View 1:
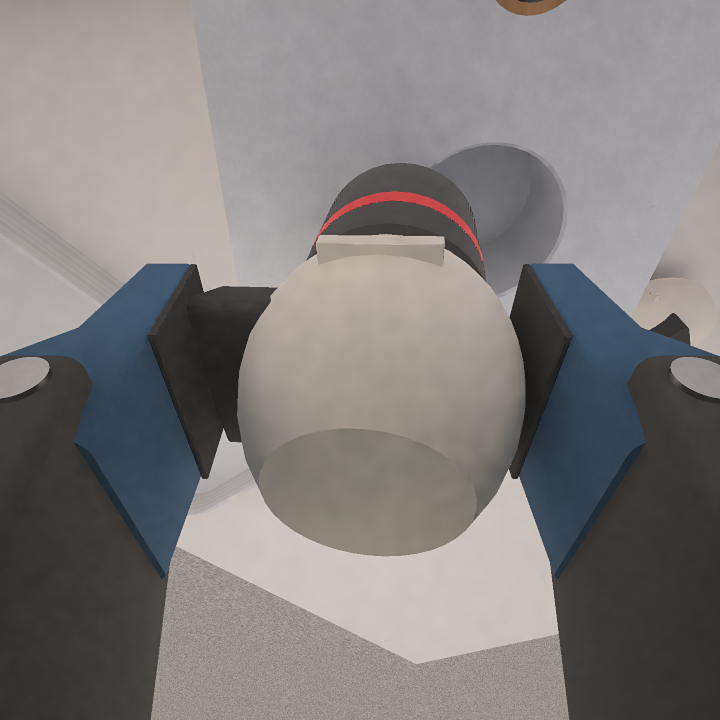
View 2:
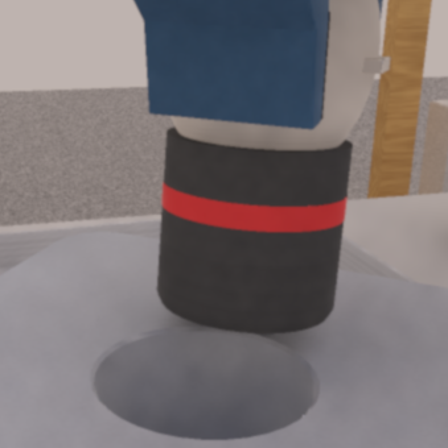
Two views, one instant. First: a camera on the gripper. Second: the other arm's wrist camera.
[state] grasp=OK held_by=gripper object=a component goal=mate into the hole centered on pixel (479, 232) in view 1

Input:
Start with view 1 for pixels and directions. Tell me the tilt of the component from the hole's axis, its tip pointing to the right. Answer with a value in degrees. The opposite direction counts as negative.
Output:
+4.9

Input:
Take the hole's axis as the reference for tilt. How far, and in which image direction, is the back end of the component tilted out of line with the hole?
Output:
4.9° to the left

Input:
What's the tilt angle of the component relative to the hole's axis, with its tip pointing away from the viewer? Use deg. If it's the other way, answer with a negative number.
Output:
+2.1

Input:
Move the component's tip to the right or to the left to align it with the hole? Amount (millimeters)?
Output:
Right, 15.6 mm

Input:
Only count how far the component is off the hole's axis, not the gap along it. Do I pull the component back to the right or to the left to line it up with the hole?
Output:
right

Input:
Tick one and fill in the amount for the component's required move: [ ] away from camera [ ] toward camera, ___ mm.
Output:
Away from camera, 6.5 mm

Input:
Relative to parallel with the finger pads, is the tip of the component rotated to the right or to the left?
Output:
Right
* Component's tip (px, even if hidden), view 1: (399,238)
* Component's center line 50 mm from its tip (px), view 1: (374,428)
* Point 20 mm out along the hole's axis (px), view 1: (500,281)
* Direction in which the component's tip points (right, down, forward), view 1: [0.12, -0.63, 0.76]
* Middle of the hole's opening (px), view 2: (204,376)
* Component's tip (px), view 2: (244,302)
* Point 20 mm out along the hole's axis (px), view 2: (209,252)
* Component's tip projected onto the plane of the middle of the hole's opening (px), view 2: (242,332)
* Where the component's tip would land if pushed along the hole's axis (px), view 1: (398,227)

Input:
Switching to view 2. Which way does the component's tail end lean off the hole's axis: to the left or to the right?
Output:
Right

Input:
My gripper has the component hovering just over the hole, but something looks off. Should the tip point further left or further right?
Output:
Further right.
